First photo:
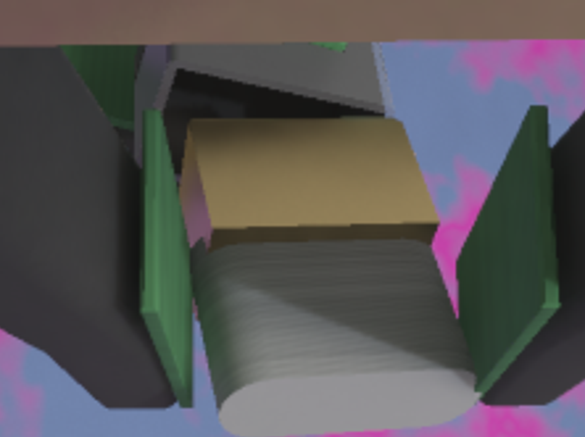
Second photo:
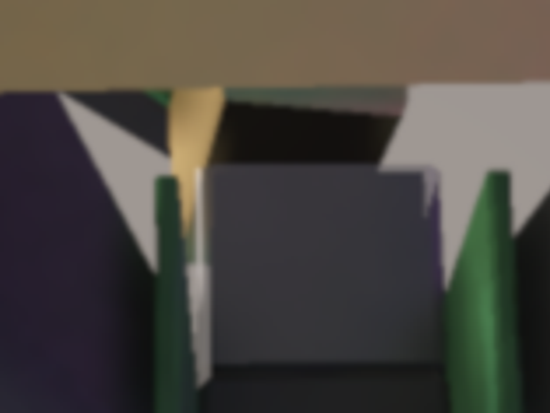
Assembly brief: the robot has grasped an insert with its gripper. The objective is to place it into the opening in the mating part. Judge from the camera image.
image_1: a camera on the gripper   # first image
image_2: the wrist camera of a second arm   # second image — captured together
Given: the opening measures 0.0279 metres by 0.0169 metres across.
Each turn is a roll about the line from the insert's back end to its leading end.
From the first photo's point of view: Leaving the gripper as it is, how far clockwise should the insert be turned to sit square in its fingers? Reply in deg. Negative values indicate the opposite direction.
-10

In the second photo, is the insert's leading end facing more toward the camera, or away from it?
toward
